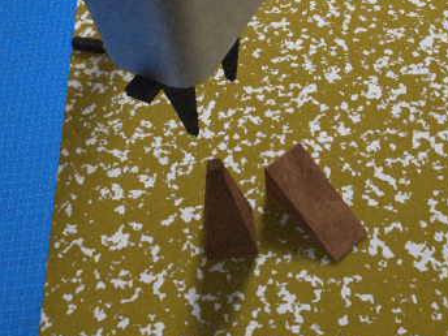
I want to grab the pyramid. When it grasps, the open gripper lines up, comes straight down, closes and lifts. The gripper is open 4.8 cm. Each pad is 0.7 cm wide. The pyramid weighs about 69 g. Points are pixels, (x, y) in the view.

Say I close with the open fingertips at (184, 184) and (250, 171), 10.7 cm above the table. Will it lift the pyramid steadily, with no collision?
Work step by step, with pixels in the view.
Way in: clear.
The fingers overlap it by 1.4 cm from their tips.
Width at the pads: 1.3 cm
Once gripped, the pads press on it about 10° from head-on.
Weight: about 69 g
Center of mass: (226, 217), 0.3 cm horizontally from the middle of where it's gripped
The pads can hold that.
Answer: Yes
